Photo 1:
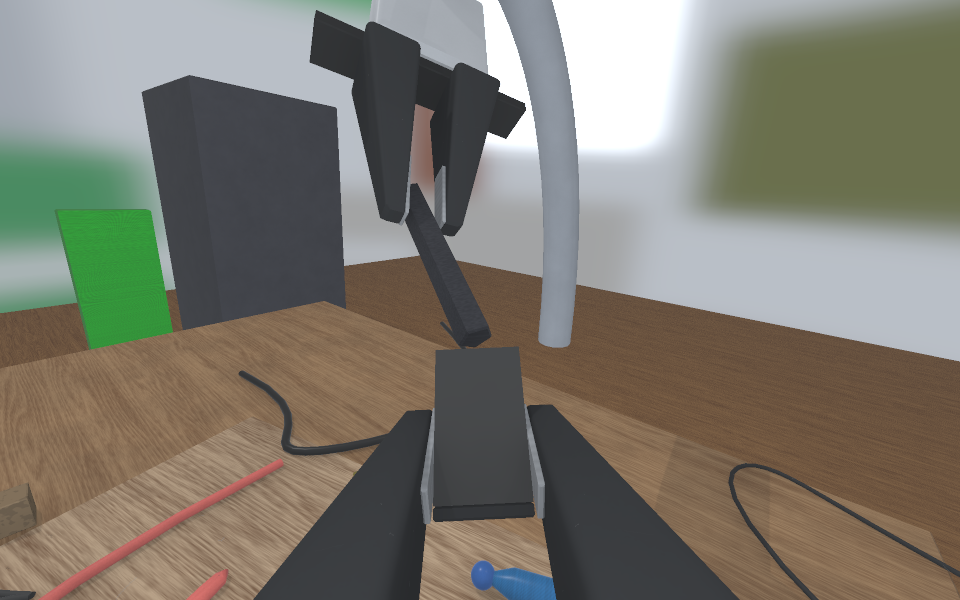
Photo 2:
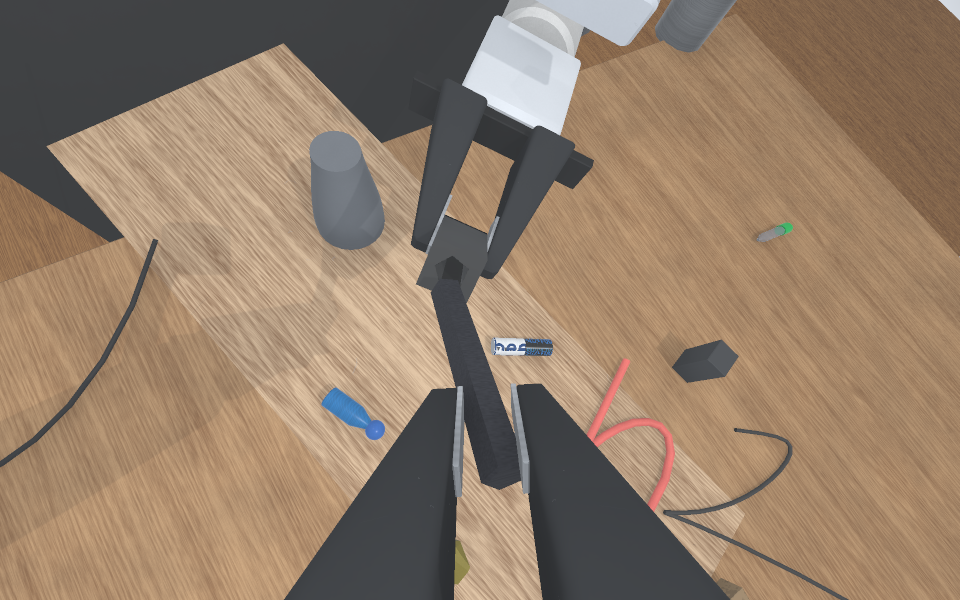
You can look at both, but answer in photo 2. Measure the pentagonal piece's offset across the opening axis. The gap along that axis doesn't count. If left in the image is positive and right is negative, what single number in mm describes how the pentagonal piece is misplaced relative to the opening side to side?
+0.6 mm

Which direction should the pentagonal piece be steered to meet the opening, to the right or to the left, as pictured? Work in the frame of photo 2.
It should be steered to the right.

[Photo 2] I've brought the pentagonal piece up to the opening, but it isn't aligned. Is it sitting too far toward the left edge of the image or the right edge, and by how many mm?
The left edge, 0.6 mm

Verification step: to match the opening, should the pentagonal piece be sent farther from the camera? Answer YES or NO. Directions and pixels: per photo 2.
NO

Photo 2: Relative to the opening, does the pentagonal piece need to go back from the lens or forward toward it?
Forward toward the lens, 3.4 mm.

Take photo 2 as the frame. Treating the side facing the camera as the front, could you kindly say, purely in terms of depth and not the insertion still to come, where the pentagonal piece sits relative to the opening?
Behind it

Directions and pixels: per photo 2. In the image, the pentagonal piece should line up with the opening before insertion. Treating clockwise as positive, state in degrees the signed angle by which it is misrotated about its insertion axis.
-27°

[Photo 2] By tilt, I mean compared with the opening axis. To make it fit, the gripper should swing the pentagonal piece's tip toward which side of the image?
Right

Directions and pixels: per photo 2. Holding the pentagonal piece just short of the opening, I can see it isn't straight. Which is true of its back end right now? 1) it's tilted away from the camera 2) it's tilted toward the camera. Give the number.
1
